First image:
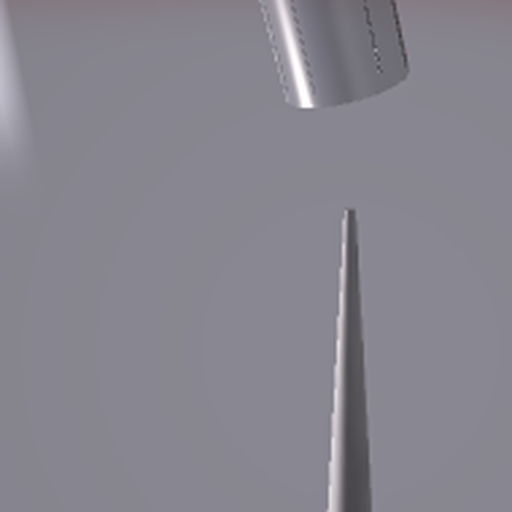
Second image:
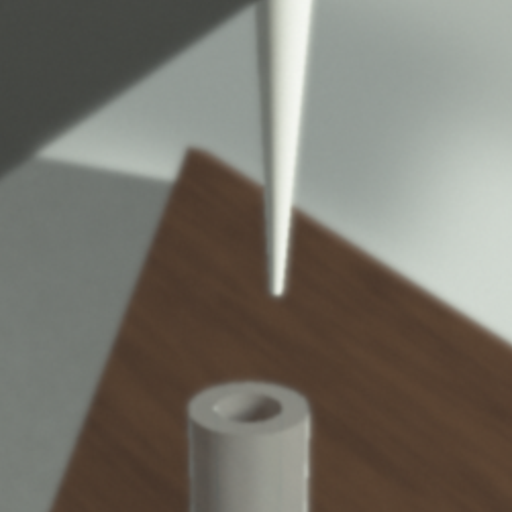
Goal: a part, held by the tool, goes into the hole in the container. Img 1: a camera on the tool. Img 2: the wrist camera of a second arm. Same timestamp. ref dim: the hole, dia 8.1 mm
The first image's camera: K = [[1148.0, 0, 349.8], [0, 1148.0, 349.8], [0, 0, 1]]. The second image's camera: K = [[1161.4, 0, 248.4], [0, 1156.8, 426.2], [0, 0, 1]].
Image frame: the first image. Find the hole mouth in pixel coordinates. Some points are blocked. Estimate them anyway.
(347, 84)
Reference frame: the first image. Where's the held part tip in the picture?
(350, 209)
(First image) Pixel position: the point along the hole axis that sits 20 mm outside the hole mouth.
(384, 239)
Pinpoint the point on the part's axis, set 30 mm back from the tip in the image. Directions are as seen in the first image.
(350, 440)
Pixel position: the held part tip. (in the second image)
(275, 291)
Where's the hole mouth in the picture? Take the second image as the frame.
(248, 407)
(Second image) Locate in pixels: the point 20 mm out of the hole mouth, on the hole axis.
(248, 249)
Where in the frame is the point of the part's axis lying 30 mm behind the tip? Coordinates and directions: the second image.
(281, 47)
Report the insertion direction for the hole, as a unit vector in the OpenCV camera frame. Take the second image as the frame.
[0.00, 0.89, 0.45]
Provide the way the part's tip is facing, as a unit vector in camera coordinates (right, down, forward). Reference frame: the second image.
[0.00, 0.69, 0.73]
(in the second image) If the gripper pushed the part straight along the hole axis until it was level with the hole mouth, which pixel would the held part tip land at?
(274, 413)
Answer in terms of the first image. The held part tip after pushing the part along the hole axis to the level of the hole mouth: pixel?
(320, 88)
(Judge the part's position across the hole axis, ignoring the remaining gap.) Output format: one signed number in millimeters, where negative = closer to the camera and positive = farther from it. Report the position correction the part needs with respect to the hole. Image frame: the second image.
1.5
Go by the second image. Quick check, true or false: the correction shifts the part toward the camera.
False
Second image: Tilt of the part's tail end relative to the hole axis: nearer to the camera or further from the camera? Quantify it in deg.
nearer, 20°
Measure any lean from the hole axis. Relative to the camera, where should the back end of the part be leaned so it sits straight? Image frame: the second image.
Away from the camera
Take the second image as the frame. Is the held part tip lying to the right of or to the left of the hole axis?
right
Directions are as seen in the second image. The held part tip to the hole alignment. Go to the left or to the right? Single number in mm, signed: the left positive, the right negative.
3.1
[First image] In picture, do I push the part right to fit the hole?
Yes
